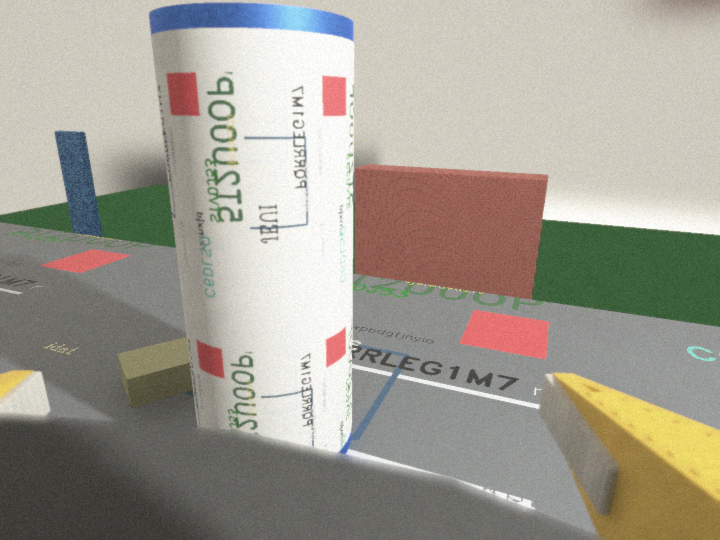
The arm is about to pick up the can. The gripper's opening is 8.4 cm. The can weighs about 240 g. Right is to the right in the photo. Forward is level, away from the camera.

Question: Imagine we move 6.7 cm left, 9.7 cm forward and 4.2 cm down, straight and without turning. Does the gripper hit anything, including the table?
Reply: Yes.
